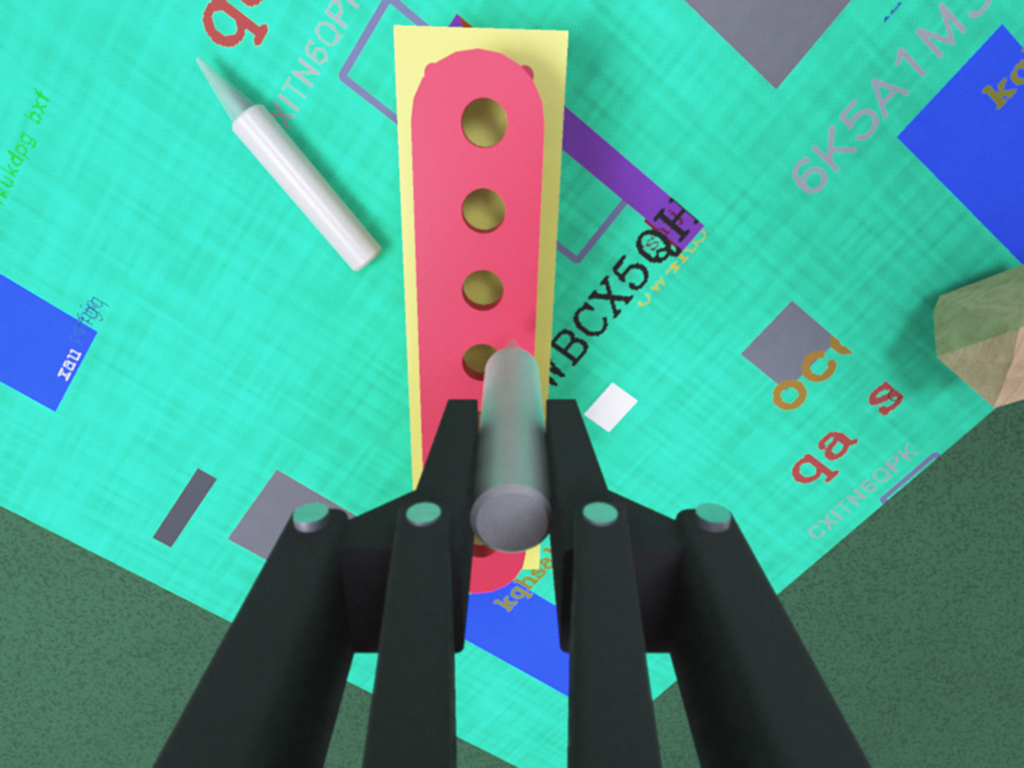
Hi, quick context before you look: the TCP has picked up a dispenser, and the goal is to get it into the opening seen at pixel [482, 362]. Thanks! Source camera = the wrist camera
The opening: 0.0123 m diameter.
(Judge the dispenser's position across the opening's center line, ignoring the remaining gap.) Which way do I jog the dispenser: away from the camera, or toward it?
away

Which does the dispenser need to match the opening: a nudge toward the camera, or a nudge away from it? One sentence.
It needs a nudge away from the camera.

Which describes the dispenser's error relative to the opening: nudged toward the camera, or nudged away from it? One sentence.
It's nudged toward the camera.

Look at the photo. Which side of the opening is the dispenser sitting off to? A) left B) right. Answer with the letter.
B

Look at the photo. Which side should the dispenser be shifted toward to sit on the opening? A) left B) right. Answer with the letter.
A

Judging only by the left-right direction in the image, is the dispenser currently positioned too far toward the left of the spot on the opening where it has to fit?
No
